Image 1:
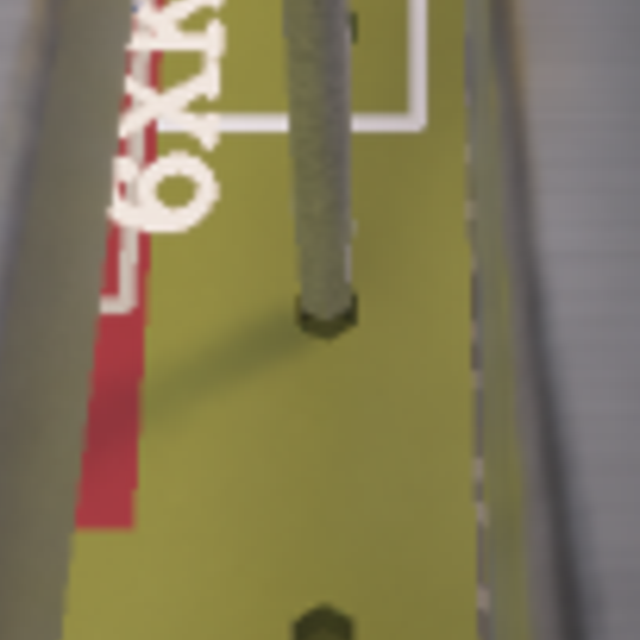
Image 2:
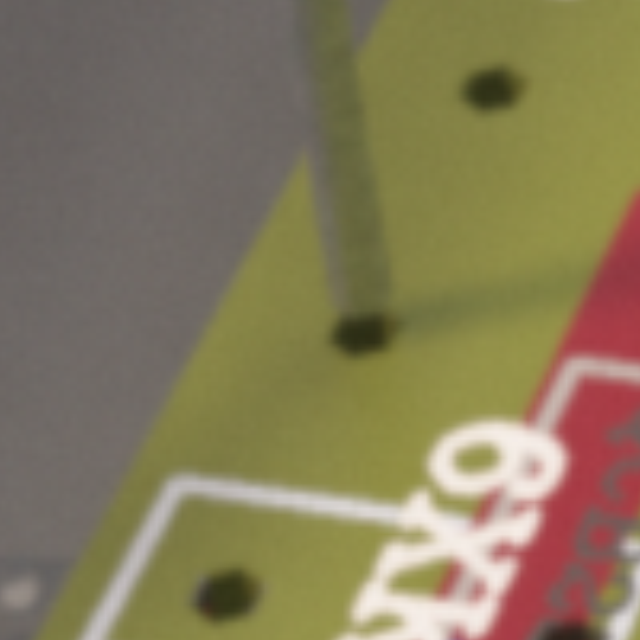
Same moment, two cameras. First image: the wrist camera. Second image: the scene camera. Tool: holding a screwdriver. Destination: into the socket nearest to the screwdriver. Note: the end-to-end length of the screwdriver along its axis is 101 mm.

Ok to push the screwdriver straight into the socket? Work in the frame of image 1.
Yes. It's lined up and straight, so guide it straight in.
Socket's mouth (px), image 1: (326, 309)
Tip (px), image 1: (325, 296)
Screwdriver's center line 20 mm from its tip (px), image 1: (321, 162)
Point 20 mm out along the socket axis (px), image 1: (321, 176)
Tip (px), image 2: (363, 300)
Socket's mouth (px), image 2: (366, 330)
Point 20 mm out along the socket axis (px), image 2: (329, 105)
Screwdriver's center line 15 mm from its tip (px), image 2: (335, 130)
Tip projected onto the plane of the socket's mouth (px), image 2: (367, 328)
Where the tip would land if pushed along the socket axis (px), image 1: (326, 312)
